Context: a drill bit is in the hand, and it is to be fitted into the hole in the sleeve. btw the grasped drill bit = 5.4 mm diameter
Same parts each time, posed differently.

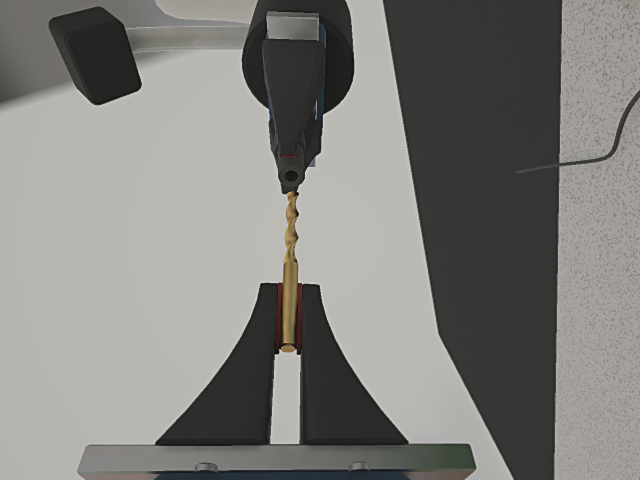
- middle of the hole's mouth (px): (291, 176)
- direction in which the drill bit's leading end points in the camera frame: [-0.03, -0.71, 0.70]

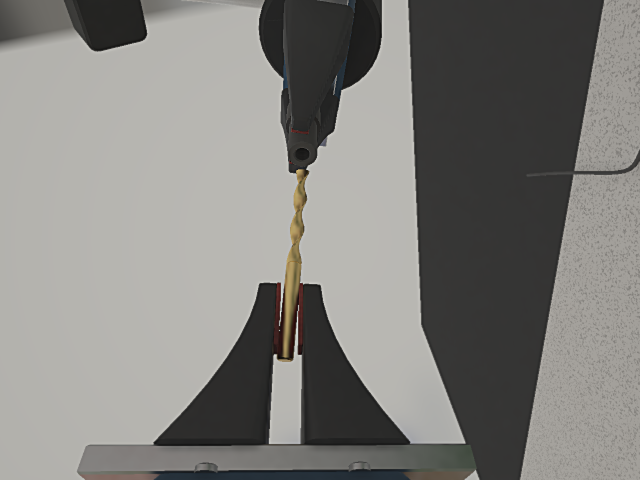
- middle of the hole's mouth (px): (302, 154)
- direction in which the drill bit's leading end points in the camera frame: [0.06, -0.88, 0.47]

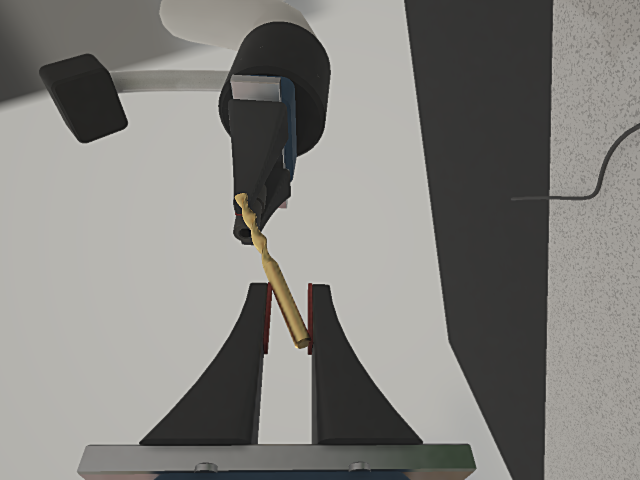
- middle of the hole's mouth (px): (245, 233)
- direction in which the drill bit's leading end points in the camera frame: [-0.38, -0.68, 0.62]
